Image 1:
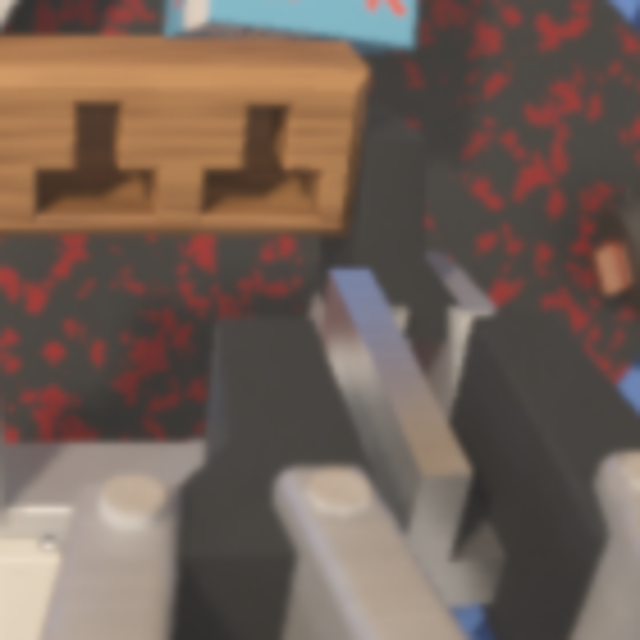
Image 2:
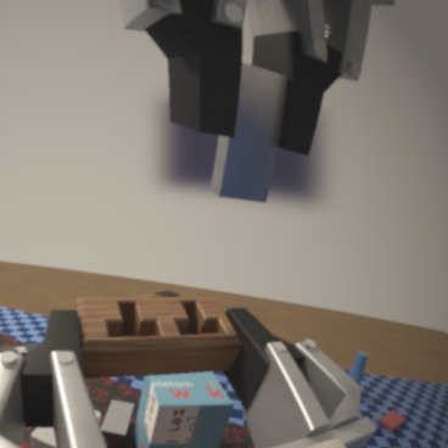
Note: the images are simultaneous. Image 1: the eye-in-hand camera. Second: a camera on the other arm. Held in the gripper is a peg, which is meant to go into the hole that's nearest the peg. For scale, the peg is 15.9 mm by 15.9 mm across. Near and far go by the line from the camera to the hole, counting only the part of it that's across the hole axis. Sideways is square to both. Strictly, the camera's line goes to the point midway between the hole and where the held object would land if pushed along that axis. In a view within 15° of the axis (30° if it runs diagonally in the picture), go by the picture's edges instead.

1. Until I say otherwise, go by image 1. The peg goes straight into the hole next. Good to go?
Yes. It's lined up and straight, so guide it straight in.
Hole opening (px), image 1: (265, 163)
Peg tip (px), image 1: (340, 332)
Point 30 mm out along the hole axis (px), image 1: (309, 260)
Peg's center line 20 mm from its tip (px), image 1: (385, 438)
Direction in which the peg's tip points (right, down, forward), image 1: [-0.02, -0.48, 0.88]
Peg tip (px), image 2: (230, 190)
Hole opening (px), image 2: (196, 316)
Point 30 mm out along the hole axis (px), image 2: (218, 241)
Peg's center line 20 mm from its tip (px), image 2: (241, 123)
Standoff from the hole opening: 47 mm
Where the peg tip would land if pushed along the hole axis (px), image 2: (196, 316)
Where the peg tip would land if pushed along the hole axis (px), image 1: (265, 163)
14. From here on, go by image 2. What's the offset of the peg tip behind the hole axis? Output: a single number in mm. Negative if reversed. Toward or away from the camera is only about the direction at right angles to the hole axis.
0
